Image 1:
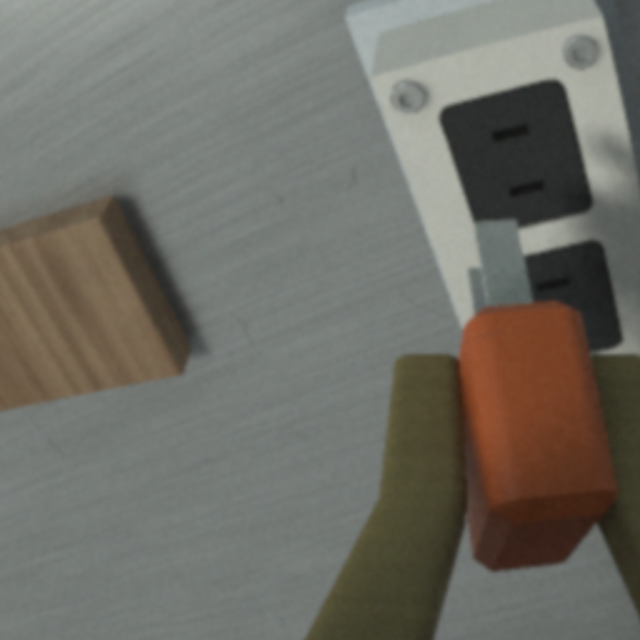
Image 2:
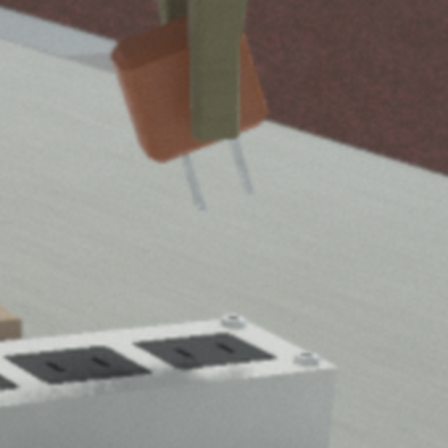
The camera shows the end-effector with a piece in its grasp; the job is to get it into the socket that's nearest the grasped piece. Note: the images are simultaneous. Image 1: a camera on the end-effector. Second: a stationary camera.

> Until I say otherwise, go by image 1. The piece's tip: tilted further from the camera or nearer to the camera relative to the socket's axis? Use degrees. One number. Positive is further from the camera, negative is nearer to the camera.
-24
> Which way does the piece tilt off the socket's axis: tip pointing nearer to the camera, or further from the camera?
Nearer
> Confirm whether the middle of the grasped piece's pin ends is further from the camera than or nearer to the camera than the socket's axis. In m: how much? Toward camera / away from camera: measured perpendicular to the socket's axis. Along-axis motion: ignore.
Nearer, 0.005 m
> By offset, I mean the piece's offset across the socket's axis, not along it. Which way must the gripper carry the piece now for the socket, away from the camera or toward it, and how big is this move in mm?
Away from the camera, 5 mm.
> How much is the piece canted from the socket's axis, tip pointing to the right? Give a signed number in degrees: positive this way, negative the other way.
-4
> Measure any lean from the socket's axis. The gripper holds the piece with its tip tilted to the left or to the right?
The tip is tilted to the left.
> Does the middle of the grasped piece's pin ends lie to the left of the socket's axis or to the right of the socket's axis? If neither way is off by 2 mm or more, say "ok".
Left
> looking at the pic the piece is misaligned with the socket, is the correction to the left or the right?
to the right
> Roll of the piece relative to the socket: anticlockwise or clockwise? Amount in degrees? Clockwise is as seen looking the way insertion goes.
Clockwise, 18°
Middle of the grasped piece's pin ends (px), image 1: [490, 245]
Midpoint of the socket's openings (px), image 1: [519, 161]
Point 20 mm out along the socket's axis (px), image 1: [527, 213]
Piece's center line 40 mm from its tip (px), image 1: [532, 491]
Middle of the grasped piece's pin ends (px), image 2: [225, 200]
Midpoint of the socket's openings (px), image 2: [204, 350]
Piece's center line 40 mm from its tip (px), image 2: [181, 59]
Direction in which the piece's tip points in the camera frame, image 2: [0.30, 0.83, 0.46]
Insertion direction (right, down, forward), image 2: [-0.07, 0.96, 0.28]
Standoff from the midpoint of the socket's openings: 0.037 m
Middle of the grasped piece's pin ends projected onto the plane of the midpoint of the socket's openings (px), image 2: [212, 341]
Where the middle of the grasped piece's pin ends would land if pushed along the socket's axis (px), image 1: [481, 141]
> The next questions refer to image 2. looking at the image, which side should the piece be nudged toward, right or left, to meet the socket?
left
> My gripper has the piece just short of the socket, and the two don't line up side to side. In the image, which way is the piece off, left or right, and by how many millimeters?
Right, 2 mm
